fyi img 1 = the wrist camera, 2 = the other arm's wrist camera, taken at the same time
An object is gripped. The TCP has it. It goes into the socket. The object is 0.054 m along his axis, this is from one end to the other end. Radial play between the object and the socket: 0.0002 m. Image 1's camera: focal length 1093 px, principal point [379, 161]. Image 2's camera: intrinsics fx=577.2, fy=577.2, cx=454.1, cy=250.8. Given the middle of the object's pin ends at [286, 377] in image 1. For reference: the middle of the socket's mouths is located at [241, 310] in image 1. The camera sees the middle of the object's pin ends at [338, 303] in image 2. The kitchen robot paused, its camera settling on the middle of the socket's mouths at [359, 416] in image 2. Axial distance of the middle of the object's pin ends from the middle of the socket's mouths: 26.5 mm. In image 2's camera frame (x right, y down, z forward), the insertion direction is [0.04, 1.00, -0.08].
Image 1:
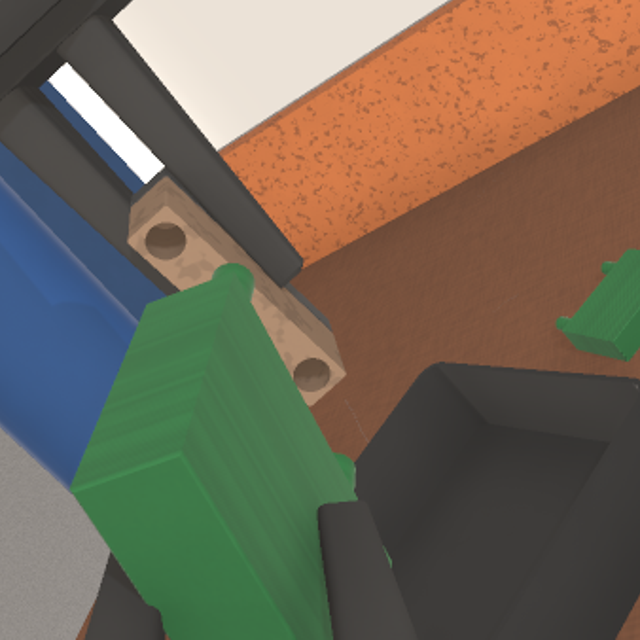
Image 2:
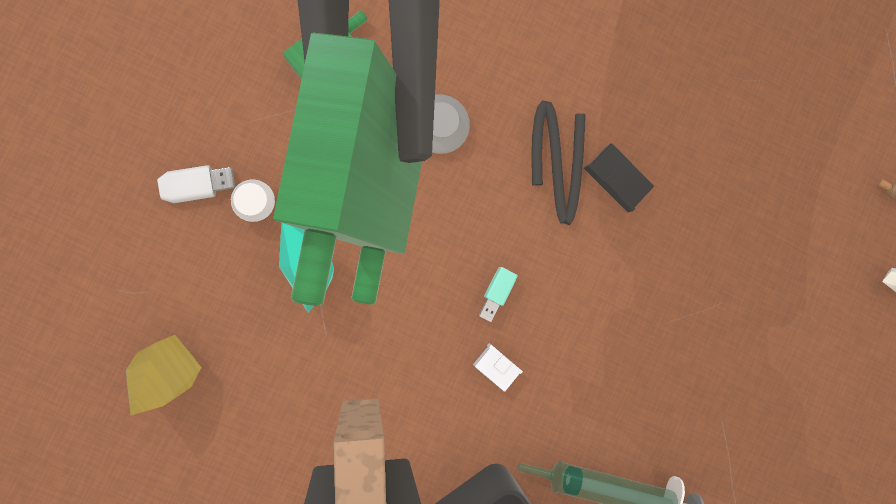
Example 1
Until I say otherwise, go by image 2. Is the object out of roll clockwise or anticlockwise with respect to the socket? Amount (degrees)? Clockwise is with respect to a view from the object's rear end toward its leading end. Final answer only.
Clockwise, 18 degrees
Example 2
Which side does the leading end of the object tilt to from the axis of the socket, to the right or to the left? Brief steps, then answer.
Leading end at [338, 303]
50 mm back along its center line: [377, 102]
If it were straight, that would be at [333, 101]
The difference has a component of 44.4 px to the right
At about 4.1 px/mm, that's 44.4 / 4.1 = 10.8 mm
Its rear end leans asin(10.8 / 50) = 12° that way, so its leading end points to the left
=> Left
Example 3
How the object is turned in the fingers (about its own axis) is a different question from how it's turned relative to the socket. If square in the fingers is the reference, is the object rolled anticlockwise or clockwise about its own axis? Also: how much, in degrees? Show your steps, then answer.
Across its leading end, its midline runs from [326, 300] to [351, 305]
Square in the fingers, that would run from [329, 300] to [348, 305]
So it's rolled about 23° anticlockwise
=> Anticlockwise, 23 degrees
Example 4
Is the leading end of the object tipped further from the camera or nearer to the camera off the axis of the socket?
Further
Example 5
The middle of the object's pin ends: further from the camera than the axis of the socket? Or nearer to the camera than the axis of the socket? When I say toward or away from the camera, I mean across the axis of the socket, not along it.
Further
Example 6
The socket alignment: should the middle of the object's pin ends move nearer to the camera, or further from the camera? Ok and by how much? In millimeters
Nearer, 3.6 mm
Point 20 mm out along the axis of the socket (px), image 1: [249, 362]
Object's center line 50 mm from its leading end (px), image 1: [244, 622]
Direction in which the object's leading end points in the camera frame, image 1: [0.02, -0.40, 0.92]
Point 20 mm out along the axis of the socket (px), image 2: [357, 330]
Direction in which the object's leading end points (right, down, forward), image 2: [-0.18, 0.98, -0.06]
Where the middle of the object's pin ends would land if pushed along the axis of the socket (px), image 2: [341, 415]
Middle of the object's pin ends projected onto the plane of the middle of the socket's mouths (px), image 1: [271, 306]
